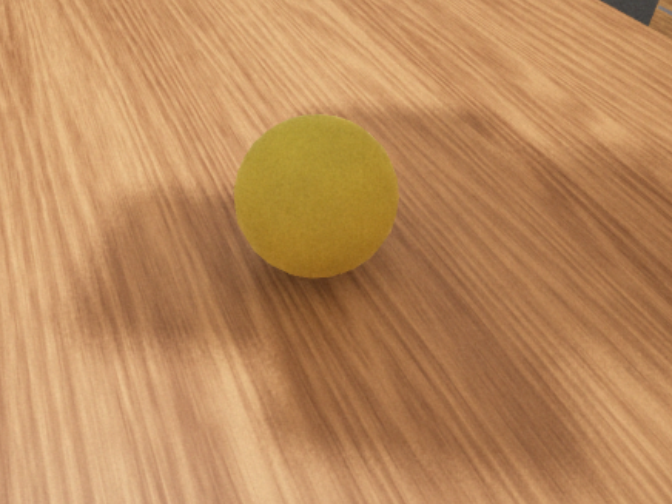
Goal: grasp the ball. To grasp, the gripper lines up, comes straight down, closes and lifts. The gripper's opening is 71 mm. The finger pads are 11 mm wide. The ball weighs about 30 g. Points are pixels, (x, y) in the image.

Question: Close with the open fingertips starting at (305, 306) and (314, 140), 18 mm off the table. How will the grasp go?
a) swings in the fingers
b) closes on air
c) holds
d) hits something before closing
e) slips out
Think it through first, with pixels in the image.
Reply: Way in: clear.
The fingers overlap it by 28 mm from their tips.
Width at the pads: 45 mm
Once gripped, the pads press on it head-on.
Weight: about 30 g
Center of mass: (314, 196), 1 mm horizontally from the middle of where it's gripped
The pads can hold that.
Answer: c
